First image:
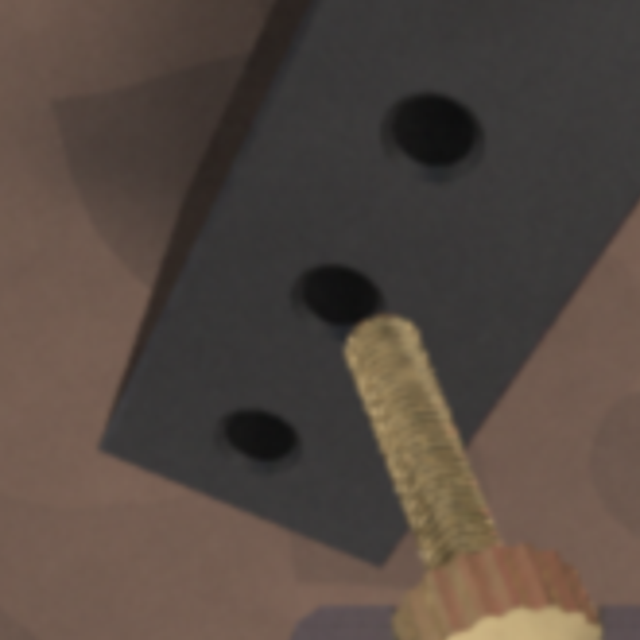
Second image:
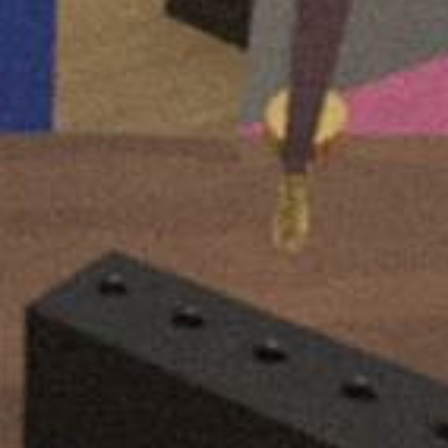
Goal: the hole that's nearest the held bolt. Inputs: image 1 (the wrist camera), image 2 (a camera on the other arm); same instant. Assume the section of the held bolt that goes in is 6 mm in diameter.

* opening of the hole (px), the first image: (432, 138)
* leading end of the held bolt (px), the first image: (381, 342)
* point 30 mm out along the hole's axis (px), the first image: (384, 359)
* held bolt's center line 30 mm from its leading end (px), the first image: (486, 614)
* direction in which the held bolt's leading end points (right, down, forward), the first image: [-0.29, -0.76, 0.59]
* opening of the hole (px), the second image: (271, 352)
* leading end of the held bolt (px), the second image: (288, 239)
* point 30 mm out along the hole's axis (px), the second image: (292, 231)
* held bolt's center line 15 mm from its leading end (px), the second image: (295, 191)
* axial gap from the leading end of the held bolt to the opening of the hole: 27.6 mm
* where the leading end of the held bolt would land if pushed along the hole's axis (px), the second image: (269, 350)
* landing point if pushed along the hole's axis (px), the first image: (425, 141)

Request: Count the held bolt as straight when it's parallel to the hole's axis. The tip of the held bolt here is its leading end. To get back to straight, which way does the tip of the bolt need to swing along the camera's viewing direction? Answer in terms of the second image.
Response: Toward the camera

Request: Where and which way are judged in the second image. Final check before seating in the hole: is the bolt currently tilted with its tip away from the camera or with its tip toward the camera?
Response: It is tilted with its tip 23° away from the camera.

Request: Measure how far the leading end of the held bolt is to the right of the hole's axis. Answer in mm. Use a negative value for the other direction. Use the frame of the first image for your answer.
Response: -0.5
